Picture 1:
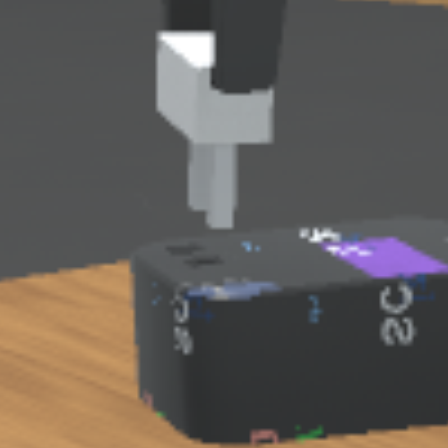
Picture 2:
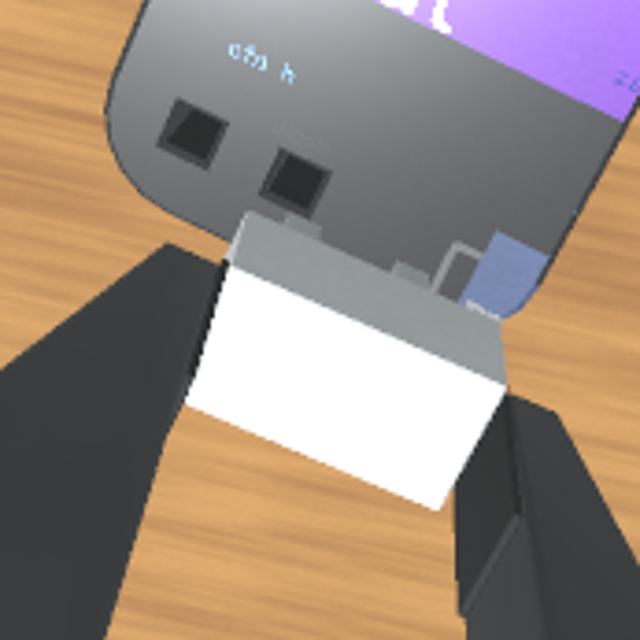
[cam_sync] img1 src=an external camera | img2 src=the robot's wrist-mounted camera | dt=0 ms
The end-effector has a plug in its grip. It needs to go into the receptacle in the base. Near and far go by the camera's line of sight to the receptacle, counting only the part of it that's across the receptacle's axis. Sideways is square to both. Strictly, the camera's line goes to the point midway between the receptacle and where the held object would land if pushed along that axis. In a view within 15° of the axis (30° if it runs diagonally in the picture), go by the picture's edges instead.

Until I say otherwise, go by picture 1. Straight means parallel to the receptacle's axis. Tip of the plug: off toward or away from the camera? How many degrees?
Away, 5°

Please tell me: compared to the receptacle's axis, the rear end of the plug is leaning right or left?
Right

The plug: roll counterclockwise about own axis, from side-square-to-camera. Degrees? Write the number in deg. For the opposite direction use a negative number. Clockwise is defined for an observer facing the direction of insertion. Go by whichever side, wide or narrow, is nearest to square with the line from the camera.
16

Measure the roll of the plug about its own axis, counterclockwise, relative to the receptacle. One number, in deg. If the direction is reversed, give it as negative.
-1

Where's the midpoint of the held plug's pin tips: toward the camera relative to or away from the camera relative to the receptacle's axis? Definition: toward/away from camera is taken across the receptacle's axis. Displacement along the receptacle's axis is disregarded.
Toward

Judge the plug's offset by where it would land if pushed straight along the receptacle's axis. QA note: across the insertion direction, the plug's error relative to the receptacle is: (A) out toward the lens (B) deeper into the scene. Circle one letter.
A
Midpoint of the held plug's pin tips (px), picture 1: (210, 216)
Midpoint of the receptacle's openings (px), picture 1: (194, 255)
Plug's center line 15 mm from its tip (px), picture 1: (212, 130)
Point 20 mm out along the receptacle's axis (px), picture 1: (187, 141)
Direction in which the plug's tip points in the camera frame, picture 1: [-0.01, 0.99, 0.15]
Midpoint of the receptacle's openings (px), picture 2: (243, 159)
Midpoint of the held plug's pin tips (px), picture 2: (351, 258)
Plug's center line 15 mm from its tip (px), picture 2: (345, 321)
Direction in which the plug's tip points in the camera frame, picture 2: [0.00, -0.30, 0.95]
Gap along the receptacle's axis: 9.3 mm
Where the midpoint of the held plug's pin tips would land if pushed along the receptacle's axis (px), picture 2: (365, 224)
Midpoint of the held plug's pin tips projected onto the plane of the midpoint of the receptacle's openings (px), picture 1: (213, 270)
